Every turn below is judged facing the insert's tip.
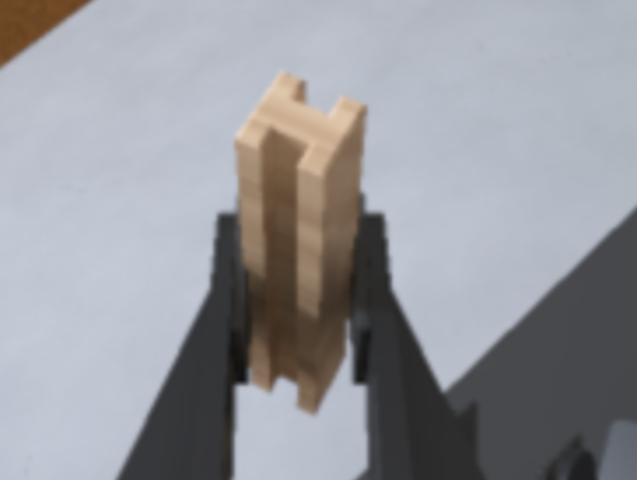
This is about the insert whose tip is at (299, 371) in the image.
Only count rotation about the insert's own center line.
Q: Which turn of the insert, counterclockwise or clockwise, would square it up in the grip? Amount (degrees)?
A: clockwise, 27°
